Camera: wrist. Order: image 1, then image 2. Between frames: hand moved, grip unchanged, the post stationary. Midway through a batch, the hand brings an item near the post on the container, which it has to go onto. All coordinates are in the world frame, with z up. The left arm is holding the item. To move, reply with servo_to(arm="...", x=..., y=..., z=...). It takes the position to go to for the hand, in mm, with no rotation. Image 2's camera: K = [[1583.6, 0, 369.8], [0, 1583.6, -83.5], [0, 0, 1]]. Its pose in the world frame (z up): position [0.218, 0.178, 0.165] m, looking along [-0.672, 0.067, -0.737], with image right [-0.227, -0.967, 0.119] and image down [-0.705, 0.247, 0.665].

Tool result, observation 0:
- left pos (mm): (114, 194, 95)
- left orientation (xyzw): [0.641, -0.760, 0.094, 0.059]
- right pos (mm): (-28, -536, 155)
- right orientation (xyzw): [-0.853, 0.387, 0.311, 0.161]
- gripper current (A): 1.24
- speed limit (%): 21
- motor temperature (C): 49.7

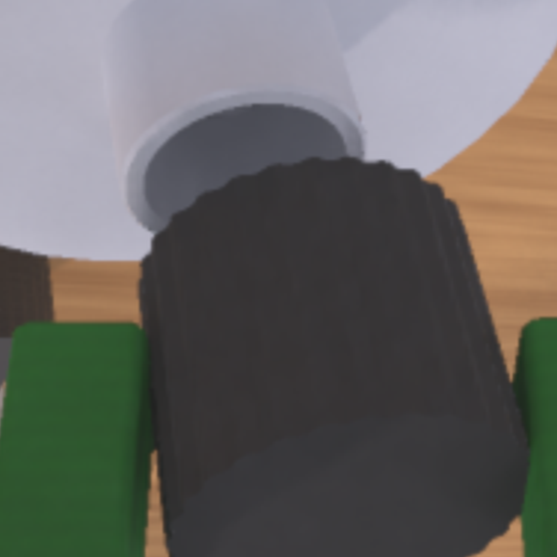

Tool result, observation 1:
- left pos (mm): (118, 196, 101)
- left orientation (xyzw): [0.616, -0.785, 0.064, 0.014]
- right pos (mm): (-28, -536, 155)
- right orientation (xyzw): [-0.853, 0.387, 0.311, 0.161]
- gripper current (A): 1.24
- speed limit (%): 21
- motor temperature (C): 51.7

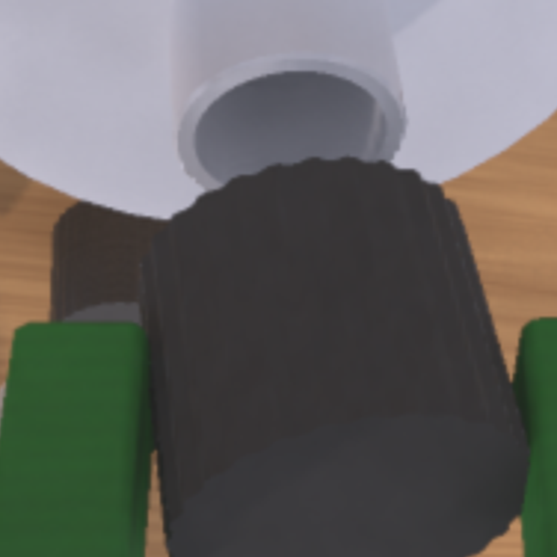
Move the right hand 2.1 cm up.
servo_to(arm="right", x=-28, y=-536, z=176)
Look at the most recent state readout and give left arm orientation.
[0.616, -0.785, 0.064, 0.014]
